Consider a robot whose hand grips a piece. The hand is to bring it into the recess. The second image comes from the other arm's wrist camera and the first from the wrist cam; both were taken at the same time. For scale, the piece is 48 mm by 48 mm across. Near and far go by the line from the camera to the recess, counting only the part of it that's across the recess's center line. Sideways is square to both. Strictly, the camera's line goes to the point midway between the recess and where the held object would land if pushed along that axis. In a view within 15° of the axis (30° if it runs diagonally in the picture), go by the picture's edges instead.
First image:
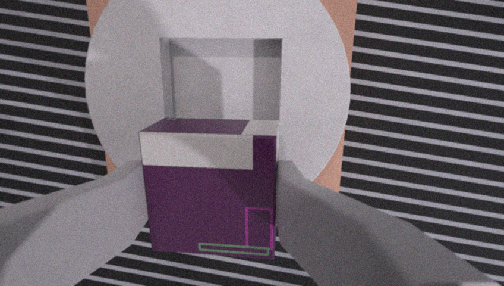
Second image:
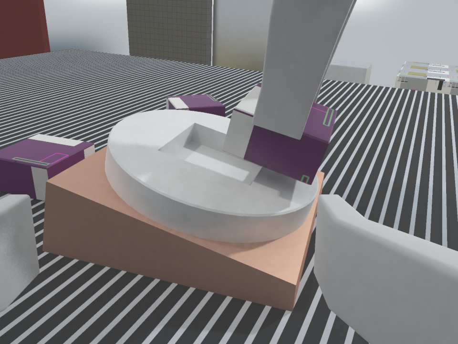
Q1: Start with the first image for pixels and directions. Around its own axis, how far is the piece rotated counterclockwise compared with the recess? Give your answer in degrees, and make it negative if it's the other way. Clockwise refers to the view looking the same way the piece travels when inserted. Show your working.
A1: Across its leading end, its midline runs from (171, 170) to (276, 174)
Matched to the recess, that would run from (171, 169) to (276, 175)
So it's rolled about 1° counterclockwise
=> 1

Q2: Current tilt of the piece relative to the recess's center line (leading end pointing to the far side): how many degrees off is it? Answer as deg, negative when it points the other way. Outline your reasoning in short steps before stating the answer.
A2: Leading end at (222, 172)
20 mm back along its center line: (211, 193)
If it were straight, that would be at (215, 192)
The difference has a component of 2.6 px to the far side
At about 2.45 px/mm, that's 2.6 / 2.45 = 1.1 mm
Its back end leans asin(1.1 / 20) = 3° that way, so its leading end points to the near side
=> -3

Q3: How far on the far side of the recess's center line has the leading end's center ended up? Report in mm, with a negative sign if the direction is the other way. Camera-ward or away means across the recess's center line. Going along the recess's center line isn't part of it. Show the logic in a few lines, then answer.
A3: The first image: leading end at (222, 172), recess at (221, 99)
The second image: leading end at (275, 149), recess at (219, 150)
Let g be the gap along the axis, d the offset away from the first image's camera, and s the offset to the right in the first image
s ≈ 17.0 mm
In the first image it looks 20.4 mm out along the axis: 0.2 g + 0.93 d - 0.3 s = 20.4
In the second image it looks 8.3 mm out along the axis: 0.91 g - 0.29 d + 0.3 s = 8.3
Solving: g = 11.5 mm, d = 25.0 mm
=> 25.0
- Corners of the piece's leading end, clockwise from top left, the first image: (167, 119), (277, 121), (275, 222), (175, 216)
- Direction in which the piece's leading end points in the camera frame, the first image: [0.12, -0.29, 0.95]
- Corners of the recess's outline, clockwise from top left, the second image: (157, 150), (194, 122), (272, 150), (250, 185)
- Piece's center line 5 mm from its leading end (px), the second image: (278, 142)
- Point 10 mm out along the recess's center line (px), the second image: (223, 134)
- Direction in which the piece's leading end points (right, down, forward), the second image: [-0.25, 0.82, 0.51]
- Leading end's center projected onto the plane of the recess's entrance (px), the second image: (269, 167)
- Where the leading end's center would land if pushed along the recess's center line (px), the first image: (226, 163)
